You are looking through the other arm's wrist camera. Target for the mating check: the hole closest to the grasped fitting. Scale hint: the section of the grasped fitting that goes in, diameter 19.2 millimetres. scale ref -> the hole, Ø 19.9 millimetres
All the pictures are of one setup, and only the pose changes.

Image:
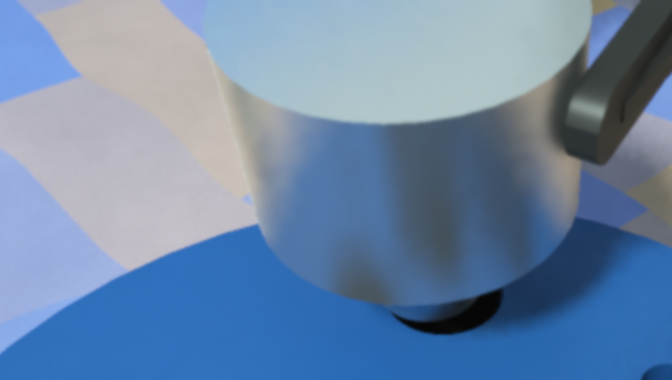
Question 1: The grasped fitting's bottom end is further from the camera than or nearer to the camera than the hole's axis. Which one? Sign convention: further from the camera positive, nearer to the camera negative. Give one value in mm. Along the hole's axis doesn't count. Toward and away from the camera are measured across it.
1
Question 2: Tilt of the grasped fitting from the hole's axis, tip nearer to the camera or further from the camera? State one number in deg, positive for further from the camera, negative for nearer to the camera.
3

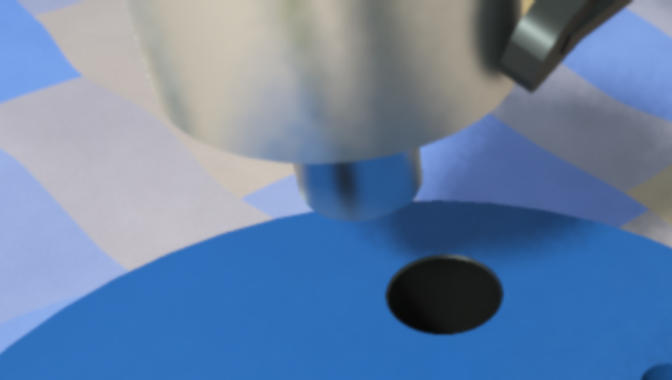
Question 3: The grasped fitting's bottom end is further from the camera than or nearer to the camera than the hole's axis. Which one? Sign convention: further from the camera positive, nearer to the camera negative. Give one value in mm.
0
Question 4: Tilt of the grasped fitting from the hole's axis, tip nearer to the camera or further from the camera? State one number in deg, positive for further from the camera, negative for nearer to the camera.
-1

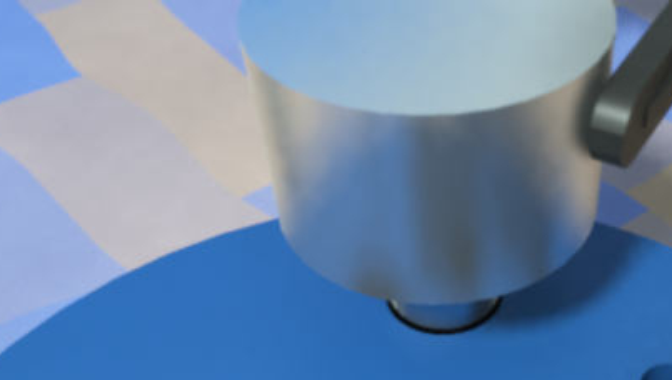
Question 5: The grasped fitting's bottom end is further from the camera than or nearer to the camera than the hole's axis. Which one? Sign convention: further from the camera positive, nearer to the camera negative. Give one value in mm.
0
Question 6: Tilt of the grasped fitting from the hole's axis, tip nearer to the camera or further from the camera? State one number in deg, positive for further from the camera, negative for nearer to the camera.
0

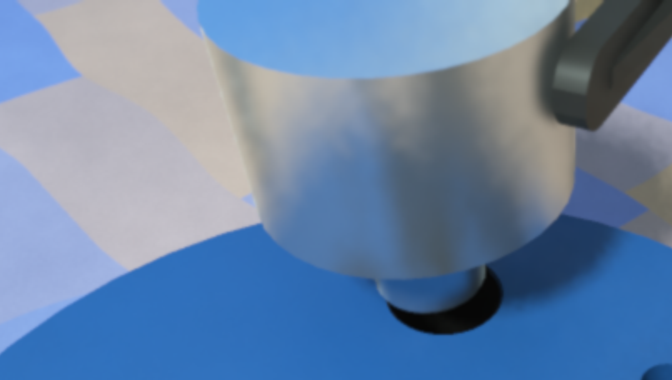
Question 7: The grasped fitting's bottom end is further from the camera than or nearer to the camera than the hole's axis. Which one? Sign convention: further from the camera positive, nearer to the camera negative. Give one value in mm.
1
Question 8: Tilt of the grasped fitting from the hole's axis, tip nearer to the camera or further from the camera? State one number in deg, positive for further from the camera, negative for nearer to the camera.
-2
